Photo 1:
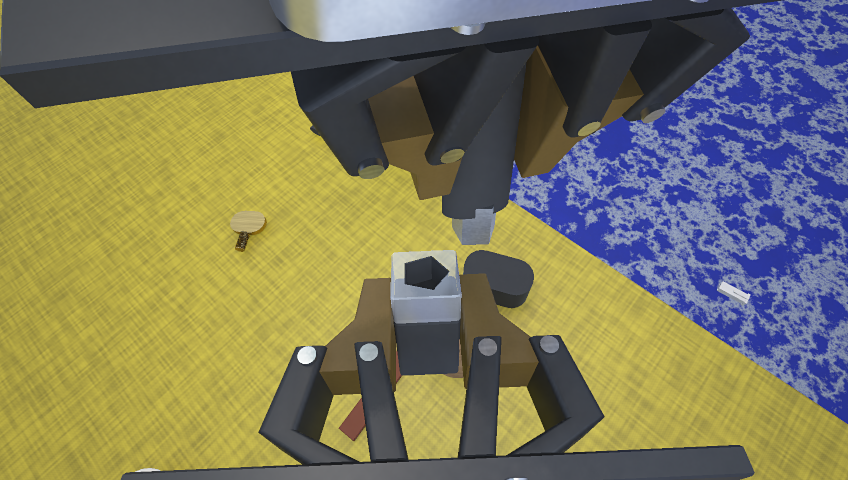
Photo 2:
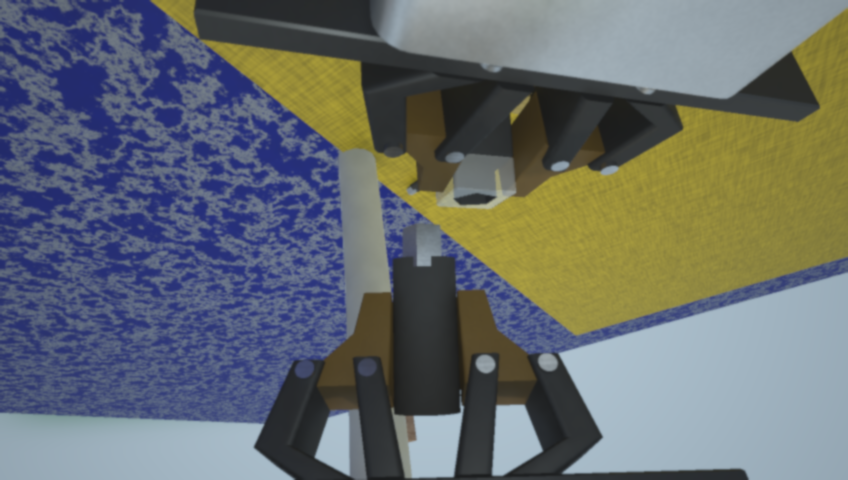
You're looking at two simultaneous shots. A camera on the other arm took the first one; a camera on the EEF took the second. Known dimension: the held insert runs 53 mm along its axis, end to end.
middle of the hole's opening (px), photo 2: [474, 199]
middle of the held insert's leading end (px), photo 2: [423, 227]
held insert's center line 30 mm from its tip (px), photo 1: [480, 135]
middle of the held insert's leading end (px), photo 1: [473, 233]
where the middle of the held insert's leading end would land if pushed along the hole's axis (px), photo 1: [472, 252]
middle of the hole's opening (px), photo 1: [424, 272]

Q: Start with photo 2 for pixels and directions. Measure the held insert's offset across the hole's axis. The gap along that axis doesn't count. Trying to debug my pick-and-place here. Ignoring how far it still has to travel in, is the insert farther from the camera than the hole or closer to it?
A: Farther

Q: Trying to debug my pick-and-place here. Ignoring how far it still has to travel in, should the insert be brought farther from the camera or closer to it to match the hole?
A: Closer
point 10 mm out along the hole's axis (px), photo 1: [423, 245]
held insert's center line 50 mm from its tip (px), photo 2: [427, 403]

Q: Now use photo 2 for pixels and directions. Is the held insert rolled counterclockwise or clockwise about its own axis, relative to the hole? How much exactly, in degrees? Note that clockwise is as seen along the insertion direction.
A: counterclockwise, 16°
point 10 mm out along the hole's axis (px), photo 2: [476, 232]
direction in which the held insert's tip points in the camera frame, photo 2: [-0.02, -0.98, 0.20]
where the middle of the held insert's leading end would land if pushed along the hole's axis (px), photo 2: [422, 204]
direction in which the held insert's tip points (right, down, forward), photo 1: [0.02, 0.74, 0.67]

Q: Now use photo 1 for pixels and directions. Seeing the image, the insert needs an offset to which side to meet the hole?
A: The left

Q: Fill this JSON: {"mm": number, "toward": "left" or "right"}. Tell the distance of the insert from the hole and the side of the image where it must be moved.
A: {"mm": 13.4, "toward": "left"}

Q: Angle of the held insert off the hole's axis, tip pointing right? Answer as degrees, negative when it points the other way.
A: 0
